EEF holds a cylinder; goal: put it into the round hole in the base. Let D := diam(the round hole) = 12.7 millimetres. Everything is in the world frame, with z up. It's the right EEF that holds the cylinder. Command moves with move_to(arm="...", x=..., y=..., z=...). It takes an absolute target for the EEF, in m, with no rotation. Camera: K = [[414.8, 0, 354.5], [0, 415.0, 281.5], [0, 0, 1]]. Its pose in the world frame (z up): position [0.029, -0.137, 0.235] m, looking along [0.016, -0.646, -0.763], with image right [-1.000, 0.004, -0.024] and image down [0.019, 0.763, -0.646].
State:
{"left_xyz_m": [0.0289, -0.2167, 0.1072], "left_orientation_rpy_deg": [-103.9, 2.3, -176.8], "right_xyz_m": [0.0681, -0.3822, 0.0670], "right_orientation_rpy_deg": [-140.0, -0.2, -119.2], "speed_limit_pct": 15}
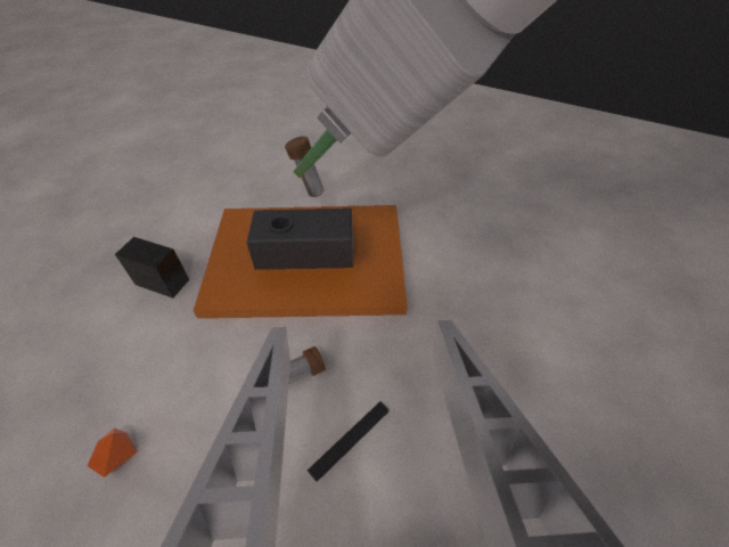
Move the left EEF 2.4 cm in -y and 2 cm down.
move_to(arm="left", x=0.0289, y=-0.2407, z=0.0872)
